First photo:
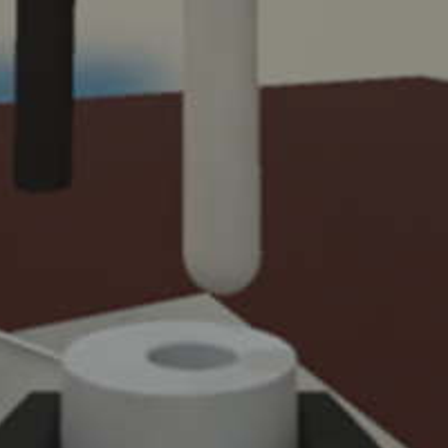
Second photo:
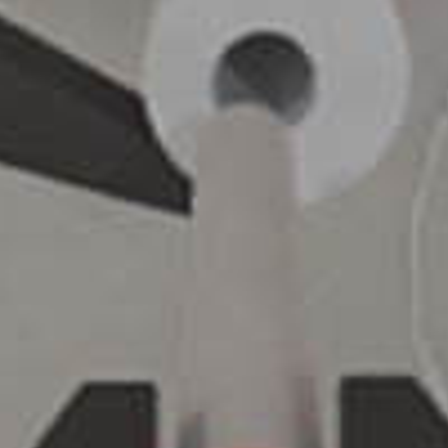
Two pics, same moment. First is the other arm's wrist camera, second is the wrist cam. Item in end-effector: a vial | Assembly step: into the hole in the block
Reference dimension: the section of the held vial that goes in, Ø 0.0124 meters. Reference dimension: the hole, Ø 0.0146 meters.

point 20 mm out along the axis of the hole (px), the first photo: [192, 225]
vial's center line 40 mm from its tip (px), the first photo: [220, 44]
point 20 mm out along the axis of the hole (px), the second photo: [267, 135]
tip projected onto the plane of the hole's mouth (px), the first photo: [222, 355]
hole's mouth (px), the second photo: [264, 85]
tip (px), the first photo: [222, 292]
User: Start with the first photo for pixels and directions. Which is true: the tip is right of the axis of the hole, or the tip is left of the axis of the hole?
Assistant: right
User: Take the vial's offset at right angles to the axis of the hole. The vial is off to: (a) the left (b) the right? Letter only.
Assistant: b
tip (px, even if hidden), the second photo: [244, 137]
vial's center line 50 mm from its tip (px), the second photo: [246, 308]
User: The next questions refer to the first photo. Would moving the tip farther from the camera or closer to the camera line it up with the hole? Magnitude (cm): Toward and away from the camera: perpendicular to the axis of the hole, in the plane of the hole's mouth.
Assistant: farther, 0.07 cm
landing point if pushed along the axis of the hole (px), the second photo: [244, 113]
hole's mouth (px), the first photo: [193, 354]
